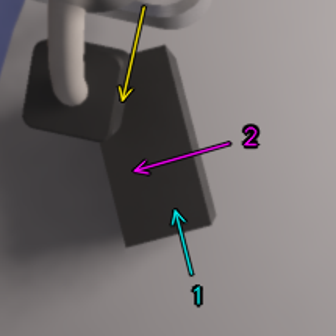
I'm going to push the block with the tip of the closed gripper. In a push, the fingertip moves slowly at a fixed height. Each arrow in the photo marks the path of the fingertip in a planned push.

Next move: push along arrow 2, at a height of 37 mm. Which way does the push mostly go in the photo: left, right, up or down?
left

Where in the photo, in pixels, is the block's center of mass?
(152, 145)

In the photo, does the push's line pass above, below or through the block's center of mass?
Below it

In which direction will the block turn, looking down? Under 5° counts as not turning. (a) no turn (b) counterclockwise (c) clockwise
c
